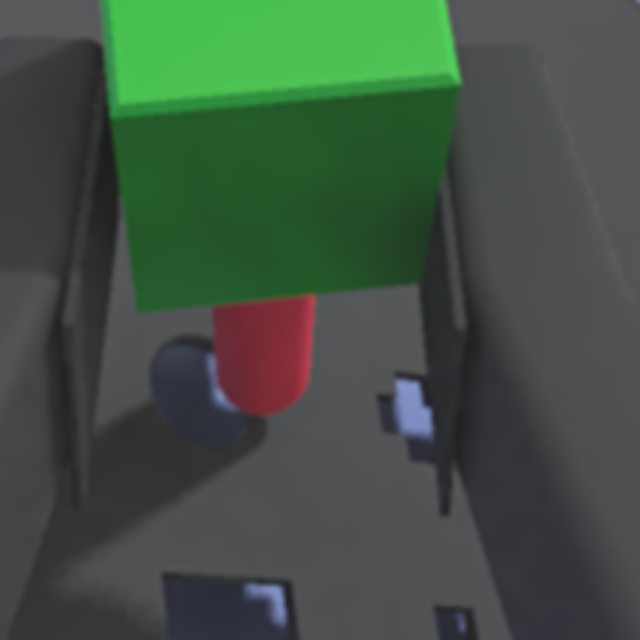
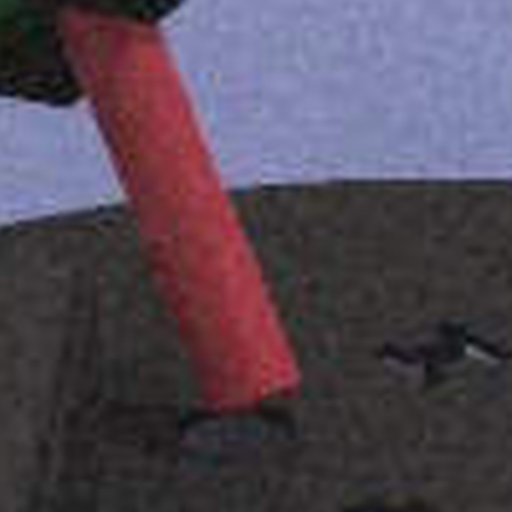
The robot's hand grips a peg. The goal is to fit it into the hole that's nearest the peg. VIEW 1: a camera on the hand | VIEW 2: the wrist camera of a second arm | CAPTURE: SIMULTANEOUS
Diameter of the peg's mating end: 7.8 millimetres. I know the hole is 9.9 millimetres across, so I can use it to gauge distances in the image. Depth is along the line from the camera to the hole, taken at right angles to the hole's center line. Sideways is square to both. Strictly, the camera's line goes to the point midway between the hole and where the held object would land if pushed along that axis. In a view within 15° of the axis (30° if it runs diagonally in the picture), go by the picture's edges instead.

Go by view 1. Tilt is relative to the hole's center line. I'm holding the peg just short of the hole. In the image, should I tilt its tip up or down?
Up

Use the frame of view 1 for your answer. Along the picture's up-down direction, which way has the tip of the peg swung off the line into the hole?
Downward

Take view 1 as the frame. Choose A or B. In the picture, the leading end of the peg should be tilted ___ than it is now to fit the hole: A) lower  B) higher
B

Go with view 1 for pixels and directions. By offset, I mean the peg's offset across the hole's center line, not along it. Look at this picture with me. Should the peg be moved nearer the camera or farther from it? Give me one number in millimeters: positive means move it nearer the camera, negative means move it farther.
+3.4 mm

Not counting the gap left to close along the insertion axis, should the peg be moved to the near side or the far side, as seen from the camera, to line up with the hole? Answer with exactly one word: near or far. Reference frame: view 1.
near

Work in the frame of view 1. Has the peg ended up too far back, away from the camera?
Yes

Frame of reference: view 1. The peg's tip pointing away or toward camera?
away
